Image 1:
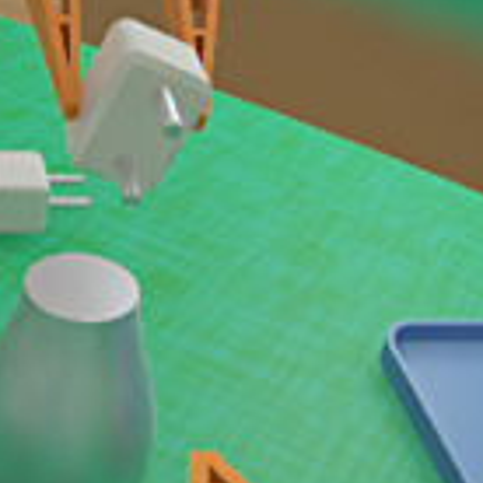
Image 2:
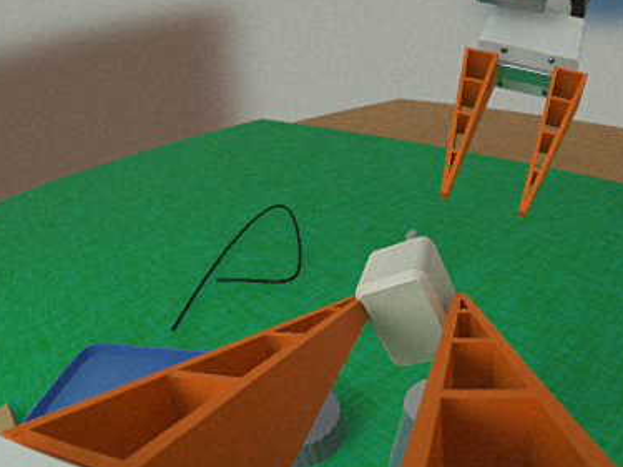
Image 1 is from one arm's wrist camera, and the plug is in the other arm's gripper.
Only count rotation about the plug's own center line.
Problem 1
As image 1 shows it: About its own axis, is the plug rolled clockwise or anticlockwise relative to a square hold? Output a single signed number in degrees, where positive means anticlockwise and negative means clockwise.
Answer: -19
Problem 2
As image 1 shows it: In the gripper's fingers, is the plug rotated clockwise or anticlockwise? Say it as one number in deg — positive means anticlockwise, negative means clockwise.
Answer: -19
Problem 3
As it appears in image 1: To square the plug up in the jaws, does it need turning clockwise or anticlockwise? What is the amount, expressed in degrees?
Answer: 19 degrees anticlockwise
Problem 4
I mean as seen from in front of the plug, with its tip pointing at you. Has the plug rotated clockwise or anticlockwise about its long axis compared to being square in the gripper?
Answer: Clockwise
